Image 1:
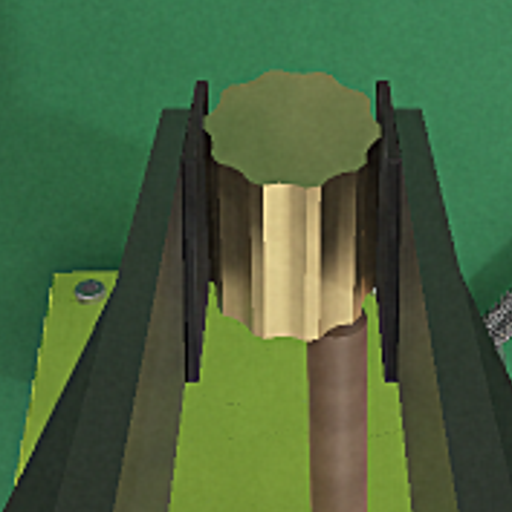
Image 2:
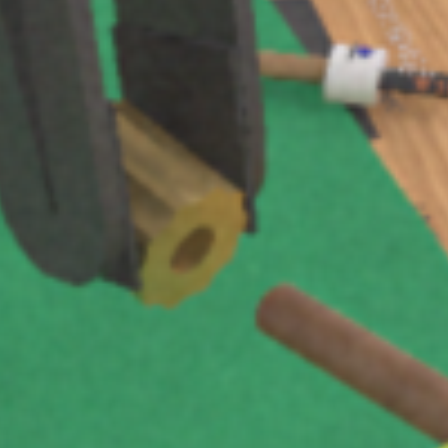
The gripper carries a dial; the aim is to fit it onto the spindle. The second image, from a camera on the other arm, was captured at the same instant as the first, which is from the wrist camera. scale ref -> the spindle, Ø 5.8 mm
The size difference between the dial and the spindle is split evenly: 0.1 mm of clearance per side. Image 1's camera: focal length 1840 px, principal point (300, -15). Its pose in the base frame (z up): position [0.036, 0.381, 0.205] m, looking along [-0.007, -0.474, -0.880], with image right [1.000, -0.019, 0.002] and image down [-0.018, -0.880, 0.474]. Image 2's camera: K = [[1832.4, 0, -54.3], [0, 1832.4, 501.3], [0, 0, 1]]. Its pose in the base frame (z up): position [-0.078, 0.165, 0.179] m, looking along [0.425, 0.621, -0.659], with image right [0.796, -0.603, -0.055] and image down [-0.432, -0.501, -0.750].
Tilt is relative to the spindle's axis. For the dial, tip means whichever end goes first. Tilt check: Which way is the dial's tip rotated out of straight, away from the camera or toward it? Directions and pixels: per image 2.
The tip is rotated 6° away from the camera.
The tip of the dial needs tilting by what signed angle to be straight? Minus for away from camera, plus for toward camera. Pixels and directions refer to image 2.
+6°
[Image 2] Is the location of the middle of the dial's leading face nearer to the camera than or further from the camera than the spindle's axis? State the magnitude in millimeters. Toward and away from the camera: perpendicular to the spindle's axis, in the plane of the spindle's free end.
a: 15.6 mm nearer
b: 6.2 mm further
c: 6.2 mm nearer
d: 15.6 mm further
c
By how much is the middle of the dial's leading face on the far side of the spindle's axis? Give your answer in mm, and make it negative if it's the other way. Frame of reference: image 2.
-6.2
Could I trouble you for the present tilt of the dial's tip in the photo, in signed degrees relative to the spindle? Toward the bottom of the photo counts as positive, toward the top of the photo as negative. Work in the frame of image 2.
+8°
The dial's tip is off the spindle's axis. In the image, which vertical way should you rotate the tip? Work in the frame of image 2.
Up
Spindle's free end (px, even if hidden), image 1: (336, 310)
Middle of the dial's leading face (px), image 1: (292, 278)
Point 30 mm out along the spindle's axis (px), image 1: (332, 35)
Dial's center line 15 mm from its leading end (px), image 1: (292, 156)
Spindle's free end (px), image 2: (269, 305)
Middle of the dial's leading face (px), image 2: (192, 250)
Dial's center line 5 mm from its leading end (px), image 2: (161, 223)
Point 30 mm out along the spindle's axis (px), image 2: (81, 190)
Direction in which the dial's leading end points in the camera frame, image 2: [0.59, 0.63, -0.51]
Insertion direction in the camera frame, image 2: [0.60, 0.50, -0.62]
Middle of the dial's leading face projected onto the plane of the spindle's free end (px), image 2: (244, 281)
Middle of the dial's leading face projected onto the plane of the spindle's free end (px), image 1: (294, 344)
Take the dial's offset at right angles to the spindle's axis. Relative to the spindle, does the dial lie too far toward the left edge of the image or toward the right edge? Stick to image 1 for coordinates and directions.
It lies too far toward the left edge.
